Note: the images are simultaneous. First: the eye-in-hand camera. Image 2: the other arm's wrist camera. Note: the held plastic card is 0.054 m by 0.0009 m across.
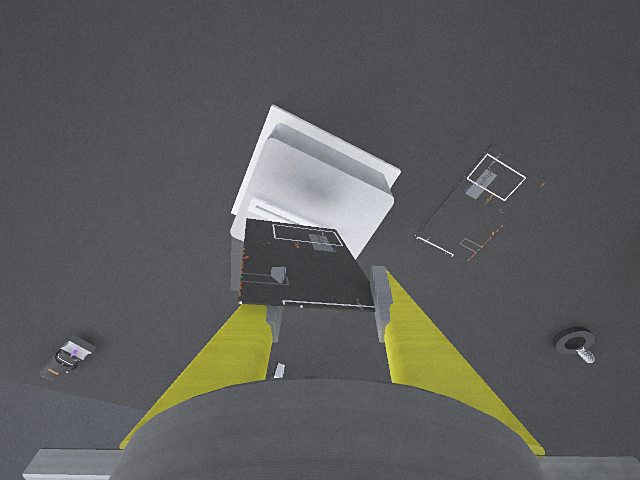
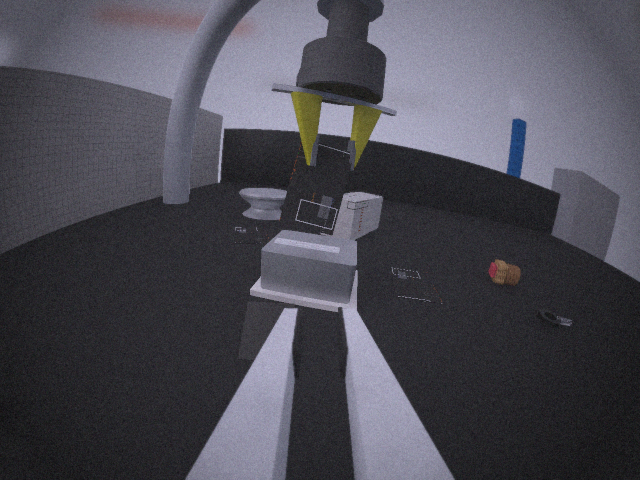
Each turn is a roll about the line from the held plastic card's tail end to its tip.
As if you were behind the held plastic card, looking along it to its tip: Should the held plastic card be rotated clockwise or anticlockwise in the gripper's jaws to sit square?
anticlockwise
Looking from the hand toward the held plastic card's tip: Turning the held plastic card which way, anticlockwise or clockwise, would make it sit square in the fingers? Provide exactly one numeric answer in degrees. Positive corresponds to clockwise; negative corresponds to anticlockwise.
-13
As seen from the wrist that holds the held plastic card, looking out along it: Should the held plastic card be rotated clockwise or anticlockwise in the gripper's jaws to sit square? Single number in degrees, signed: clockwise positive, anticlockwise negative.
-13
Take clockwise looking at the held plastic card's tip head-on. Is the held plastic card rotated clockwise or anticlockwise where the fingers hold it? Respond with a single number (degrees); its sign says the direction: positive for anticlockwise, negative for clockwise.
+13
